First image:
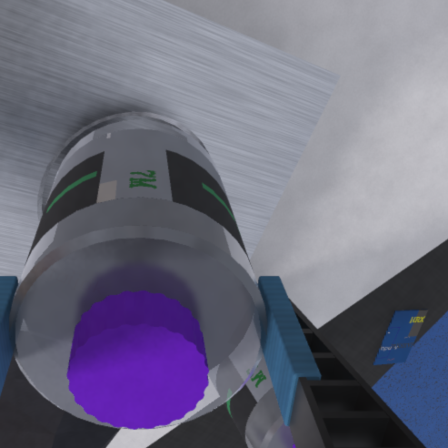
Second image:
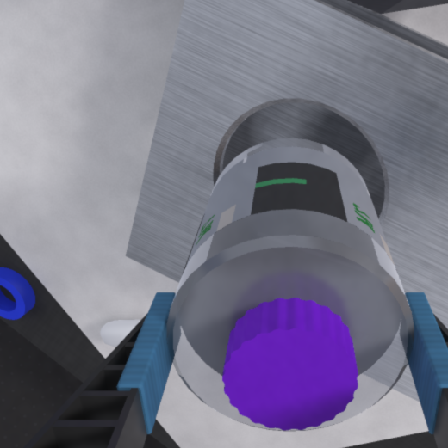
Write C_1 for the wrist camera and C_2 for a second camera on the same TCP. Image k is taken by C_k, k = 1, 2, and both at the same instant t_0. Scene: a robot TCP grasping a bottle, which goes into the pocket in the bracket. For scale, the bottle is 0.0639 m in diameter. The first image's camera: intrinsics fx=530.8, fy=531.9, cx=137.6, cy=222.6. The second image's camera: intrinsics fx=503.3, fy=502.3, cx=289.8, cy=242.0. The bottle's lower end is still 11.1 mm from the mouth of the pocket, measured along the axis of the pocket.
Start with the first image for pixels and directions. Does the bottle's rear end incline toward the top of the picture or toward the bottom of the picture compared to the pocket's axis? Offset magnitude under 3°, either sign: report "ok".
ok

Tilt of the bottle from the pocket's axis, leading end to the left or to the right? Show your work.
Leading end at [138, 200]
50 mm back along its center line: [138, 273]
If it were straight, that would be at [182, 267]
The difference has a component of 43.4 px to the left
At about 3.24 px/mm, that's 43.4 / 3.24 = 13.4 mm
Its rear end leans asin(13.4 / 50) = 16° that way, so its leading end points to the right
So: Right

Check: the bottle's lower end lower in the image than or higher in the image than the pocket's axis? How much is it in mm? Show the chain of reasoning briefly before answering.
Leading end at [138, 200], pocket at [130, 203]
Gap along the axis ≈ 11.1 mm
Pushed straight in, it lands at [130, 188]
Its miss has a component of 14.3 px toward the top of the picture
Scale that way ≈ 2.29 px/mm
Offset = 14.3 / 2.29 = 6.2 mm
So: Higher, 6.2 mm

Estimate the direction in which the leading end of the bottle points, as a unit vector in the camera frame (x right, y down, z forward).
[0.00, -0.47, 0.88]

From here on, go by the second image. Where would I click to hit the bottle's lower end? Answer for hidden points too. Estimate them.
[290, 215]

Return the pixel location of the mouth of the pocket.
[297, 190]

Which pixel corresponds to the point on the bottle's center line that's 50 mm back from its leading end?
[290, 283]

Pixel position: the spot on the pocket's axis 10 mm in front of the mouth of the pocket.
[291, 199]

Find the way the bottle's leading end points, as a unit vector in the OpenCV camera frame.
[0.00, -0.47, 0.88]

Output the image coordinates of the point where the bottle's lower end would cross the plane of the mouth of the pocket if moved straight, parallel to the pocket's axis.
[297, 203]
